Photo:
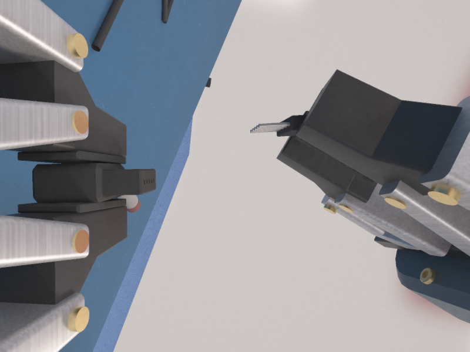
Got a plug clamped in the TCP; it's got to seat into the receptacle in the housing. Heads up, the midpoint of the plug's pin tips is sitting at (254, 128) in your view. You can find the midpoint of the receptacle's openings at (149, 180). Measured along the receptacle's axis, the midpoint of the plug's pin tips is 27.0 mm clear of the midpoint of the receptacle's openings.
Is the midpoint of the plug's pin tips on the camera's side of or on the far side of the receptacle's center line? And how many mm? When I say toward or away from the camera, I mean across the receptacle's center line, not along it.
far side, 1.4 mm

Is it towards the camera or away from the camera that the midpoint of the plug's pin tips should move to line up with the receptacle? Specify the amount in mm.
towards, 1.4 mm

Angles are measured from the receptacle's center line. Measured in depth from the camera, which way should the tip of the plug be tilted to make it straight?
Away from the camera

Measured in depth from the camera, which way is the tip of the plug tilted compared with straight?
Toward the camera

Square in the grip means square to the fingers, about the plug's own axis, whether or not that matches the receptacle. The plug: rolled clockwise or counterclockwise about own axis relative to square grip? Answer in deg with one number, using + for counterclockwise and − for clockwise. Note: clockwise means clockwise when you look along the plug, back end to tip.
9.0

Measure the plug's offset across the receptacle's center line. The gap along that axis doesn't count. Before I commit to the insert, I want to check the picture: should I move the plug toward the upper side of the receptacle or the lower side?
Move it toward the lower side in the picture.

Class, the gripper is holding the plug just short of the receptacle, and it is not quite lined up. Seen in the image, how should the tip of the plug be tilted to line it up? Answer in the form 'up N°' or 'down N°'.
up 3.4°

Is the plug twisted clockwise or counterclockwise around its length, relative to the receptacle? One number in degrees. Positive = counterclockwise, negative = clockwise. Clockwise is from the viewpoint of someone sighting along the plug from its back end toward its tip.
-0.9

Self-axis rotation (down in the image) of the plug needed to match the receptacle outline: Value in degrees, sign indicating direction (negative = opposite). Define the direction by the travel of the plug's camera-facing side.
0.9

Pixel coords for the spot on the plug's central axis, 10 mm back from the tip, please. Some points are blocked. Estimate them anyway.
(291, 126)

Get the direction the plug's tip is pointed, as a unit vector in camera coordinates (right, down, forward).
[-0.99, 0.08, -0.15]

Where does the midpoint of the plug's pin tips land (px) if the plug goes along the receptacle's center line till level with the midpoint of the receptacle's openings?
(148, 130)
